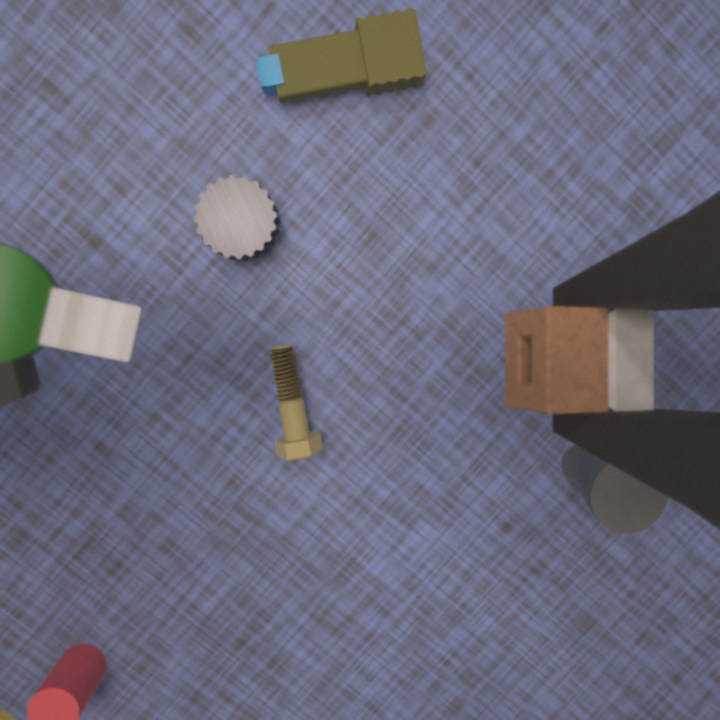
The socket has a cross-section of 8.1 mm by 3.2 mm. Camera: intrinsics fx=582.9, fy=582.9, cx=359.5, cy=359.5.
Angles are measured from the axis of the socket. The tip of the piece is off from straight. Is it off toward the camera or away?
toward

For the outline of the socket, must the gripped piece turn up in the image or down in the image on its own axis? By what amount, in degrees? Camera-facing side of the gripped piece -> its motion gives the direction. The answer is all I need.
0.7° up

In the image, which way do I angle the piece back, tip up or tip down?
Tip up

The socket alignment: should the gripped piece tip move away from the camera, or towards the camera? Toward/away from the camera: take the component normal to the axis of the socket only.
towards

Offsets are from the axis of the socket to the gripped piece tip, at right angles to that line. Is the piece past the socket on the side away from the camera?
Yes

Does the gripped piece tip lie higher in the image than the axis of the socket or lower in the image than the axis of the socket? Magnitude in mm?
3 mm higher

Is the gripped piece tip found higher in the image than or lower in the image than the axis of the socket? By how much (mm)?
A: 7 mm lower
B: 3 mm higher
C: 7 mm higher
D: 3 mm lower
B

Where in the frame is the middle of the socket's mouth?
(524, 360)

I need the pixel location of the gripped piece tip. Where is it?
(136, 335)

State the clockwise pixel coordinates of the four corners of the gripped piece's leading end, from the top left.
(141, 307), (143, 308), (131, 362), (128, 362)

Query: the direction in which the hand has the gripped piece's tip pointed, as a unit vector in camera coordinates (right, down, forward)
[0.95, 0.21, 0.24]

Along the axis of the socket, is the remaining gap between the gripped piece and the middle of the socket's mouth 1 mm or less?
no

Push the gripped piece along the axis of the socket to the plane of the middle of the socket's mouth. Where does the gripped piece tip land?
(519, 340)

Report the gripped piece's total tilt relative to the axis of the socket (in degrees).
13.4
